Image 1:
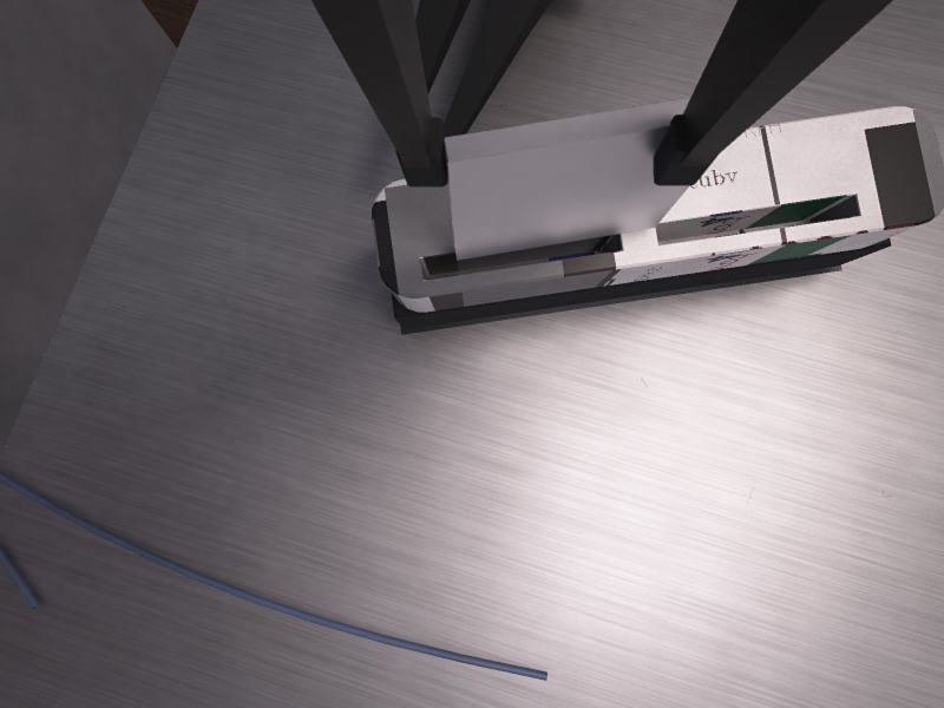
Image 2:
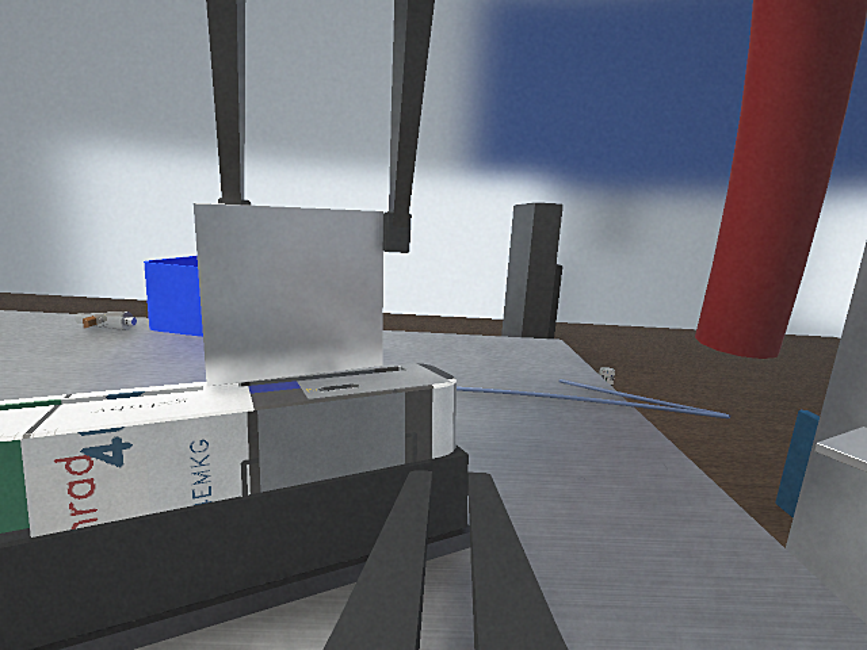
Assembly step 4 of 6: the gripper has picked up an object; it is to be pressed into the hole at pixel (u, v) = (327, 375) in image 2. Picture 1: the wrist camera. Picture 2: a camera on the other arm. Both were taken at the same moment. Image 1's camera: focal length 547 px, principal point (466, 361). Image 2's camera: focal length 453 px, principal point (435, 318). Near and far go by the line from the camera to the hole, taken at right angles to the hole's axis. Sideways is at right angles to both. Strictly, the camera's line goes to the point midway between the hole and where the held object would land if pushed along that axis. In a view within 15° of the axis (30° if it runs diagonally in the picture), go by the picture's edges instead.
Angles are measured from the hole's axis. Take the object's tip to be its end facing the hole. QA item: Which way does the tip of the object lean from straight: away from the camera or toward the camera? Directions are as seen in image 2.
The tip leans 4° away from the camera.
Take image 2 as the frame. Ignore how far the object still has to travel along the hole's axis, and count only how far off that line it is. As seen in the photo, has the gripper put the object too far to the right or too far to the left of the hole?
It has put it too far to the left.
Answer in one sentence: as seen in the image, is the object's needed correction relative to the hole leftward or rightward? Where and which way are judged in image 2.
Its needed correction is rightward.
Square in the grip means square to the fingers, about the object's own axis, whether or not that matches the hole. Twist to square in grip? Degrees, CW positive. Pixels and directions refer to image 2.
+11°
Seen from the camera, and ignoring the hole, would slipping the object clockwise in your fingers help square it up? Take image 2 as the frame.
Yes
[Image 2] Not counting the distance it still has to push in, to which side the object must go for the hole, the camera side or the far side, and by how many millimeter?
To the far side, 5.5 mm.
